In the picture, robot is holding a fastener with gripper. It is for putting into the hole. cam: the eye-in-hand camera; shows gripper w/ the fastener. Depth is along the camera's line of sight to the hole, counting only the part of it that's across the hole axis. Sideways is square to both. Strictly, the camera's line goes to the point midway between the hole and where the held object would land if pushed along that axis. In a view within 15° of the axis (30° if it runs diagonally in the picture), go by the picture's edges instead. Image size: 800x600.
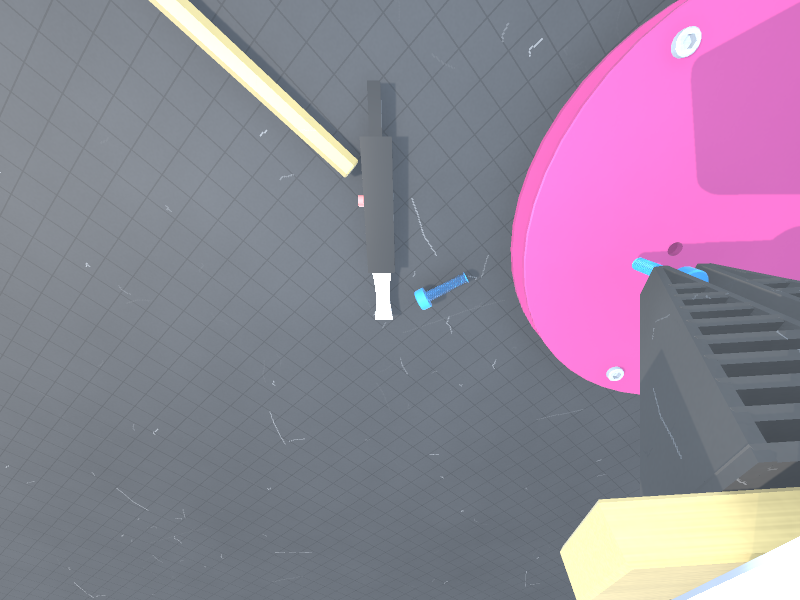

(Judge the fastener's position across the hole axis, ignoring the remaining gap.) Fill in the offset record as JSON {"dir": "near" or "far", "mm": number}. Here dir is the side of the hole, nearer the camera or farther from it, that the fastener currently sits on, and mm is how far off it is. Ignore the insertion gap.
{"dir": "near", "mm": 12.8}
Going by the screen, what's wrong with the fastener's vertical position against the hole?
It's low
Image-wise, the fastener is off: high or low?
Low
